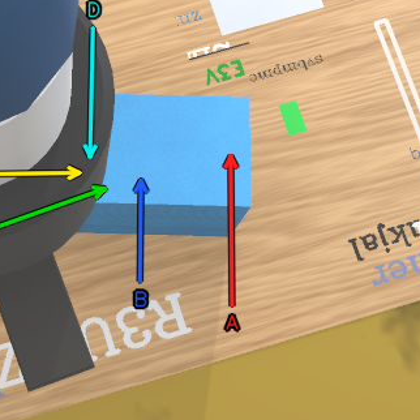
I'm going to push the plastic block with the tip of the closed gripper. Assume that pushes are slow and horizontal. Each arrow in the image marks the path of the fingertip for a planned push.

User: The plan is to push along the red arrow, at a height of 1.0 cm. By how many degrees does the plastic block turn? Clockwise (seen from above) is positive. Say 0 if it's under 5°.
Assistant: -46
